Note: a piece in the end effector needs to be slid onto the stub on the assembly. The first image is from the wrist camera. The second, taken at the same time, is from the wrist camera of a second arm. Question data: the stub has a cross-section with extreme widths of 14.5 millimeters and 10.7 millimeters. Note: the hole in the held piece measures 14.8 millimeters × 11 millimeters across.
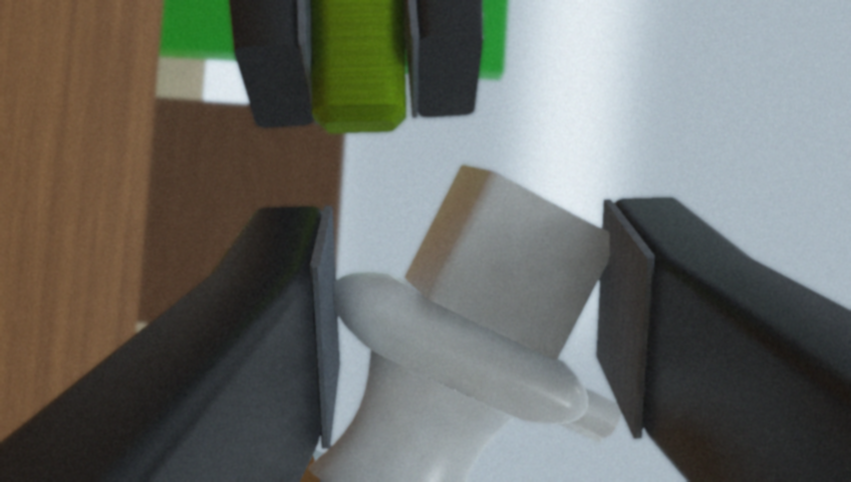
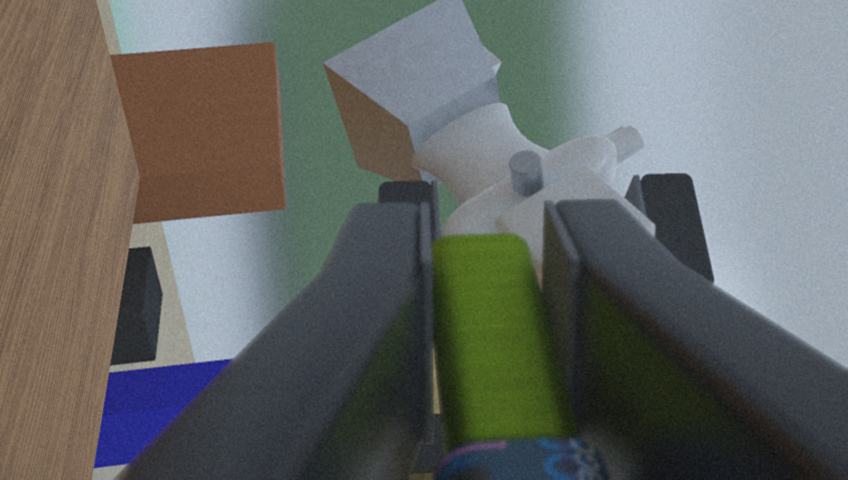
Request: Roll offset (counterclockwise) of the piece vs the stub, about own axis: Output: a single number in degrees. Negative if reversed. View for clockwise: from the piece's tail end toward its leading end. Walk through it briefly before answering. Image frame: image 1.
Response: Across its leading end, its midline runs from [475, 165] to [598, 231]
Matched to the stub, that would run from [472, 165] to [604, 232]
So it's rolled about 15° clockwise
=> -15
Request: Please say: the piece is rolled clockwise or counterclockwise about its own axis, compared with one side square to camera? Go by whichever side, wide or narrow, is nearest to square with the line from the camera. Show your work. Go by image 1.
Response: Across its leading end, its midline runs from [475, 165] to [598, 231]
Square to the camera, that would run from [472, 166] to [605, 232]
So it's rolled about 20° clockwise
=> clockwise
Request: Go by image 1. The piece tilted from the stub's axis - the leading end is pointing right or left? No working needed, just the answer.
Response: right
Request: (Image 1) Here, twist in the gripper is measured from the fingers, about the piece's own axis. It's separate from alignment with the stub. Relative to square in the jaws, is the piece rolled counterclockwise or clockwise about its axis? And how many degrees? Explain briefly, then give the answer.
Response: Across its leading end, its midline runs from [475, 165] to [598, 231]
Square in the fingers, that would run from [472, 165] to [603, 232]
So it's rolled about 12° clockwise
=> clockwise, 12°
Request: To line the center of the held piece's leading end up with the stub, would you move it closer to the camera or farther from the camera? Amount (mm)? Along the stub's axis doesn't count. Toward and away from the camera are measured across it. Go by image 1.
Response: farther, 15.6 mm
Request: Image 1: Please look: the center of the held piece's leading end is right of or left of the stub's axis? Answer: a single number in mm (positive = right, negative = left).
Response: 25.2
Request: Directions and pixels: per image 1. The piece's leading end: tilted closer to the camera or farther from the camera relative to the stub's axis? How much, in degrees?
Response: closer, 10°
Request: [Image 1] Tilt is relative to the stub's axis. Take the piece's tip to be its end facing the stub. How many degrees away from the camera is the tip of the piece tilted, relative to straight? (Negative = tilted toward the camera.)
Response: -10°
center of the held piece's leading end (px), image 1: [538, 199]
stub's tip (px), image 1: [360, 127]
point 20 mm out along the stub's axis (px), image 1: [362, 256]
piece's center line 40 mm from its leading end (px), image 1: [403, 462]
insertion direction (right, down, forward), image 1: [-0.03, -0.99, 0.15]
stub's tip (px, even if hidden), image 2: [476, 257]
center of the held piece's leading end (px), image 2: [609, 282]
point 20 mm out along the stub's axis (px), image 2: [463, 186]
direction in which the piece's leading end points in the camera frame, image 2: [0.52, 0.61, -0.60]
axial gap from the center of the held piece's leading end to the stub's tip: 15.1 mm
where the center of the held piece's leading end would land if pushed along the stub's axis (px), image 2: [630, 340]
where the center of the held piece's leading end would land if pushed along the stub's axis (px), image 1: [533, 90]
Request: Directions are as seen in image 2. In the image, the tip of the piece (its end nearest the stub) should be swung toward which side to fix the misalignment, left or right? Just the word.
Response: left
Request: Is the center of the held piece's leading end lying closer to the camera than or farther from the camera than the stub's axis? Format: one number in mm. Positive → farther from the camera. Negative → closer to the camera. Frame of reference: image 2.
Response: 23.1
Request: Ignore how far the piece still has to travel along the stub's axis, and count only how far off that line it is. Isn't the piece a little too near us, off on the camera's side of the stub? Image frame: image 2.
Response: No
